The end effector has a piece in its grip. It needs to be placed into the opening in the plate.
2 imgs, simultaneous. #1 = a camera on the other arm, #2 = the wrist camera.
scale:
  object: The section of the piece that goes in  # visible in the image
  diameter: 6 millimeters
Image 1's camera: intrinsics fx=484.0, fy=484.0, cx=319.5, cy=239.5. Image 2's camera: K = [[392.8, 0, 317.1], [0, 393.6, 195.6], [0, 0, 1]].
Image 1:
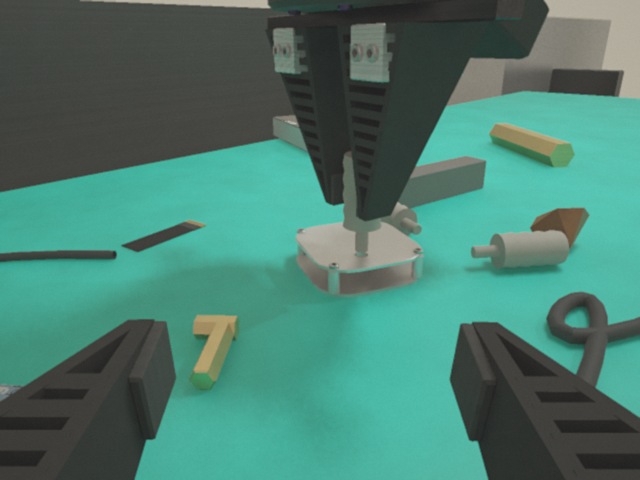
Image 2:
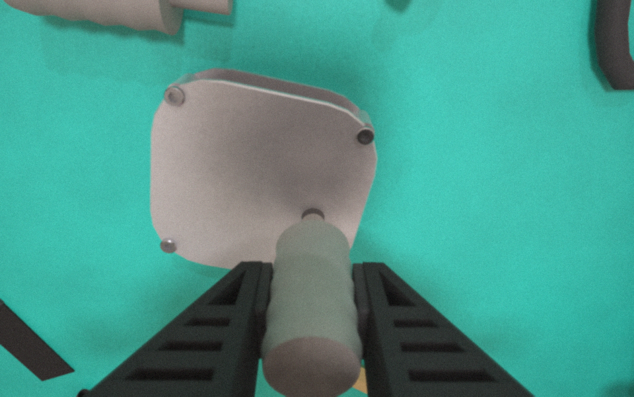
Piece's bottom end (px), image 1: [361, 250]
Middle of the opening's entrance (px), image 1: [361, 254]
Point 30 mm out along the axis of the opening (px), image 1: [362, 191]
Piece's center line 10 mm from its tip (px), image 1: [361, 229]
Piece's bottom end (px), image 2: [312, 222]
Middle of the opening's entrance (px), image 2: [313, 218]
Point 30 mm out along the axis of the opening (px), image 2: [312, 299]
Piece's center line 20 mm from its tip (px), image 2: [312, 273]
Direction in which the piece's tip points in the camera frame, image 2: [0.00, -0.49, 0.87]
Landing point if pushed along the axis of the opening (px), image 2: [313, 218]
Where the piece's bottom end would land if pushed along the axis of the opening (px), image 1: [361, 254]
